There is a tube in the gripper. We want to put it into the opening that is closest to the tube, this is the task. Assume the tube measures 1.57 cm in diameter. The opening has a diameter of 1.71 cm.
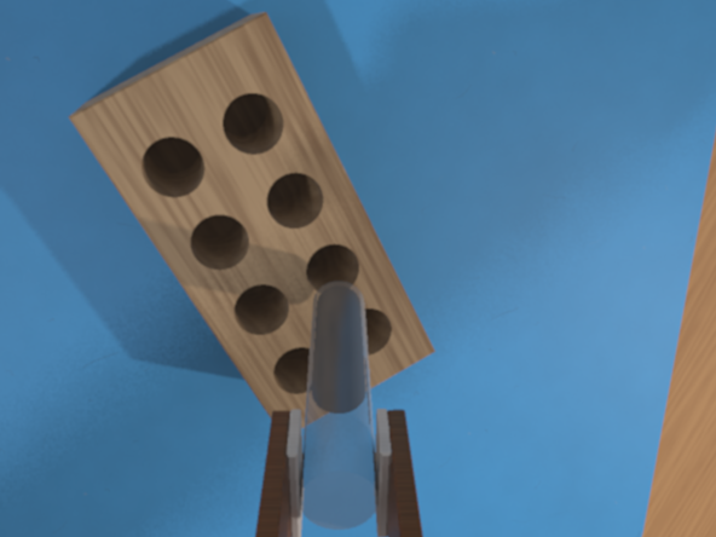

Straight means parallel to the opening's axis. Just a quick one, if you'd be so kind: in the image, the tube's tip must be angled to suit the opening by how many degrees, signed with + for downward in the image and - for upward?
+6°

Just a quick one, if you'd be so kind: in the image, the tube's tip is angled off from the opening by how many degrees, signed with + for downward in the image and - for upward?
-6°

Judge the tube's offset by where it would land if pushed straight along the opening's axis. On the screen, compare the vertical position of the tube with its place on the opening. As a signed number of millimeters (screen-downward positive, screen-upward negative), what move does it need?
-7.5 mm

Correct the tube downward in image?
No

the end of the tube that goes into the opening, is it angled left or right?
right

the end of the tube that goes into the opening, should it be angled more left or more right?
left

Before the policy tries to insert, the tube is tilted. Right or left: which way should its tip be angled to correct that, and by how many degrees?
Left, 13 degrees
